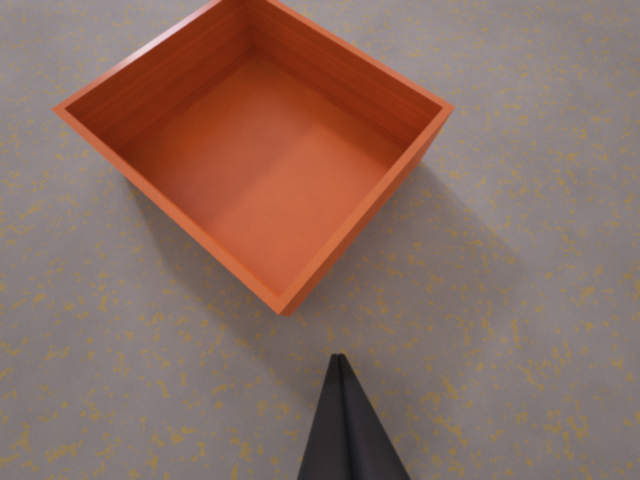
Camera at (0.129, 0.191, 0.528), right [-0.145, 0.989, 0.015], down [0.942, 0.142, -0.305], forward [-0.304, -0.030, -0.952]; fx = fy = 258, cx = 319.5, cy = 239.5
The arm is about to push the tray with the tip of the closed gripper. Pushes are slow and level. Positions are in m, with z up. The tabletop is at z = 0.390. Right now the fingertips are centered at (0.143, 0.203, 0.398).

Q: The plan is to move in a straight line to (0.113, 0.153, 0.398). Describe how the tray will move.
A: It slides, and turns clockwise by about 10° (seen from above).

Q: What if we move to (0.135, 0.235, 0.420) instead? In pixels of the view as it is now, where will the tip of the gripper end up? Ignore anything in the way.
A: (425, 355)

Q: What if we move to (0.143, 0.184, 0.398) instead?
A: (295, 350)
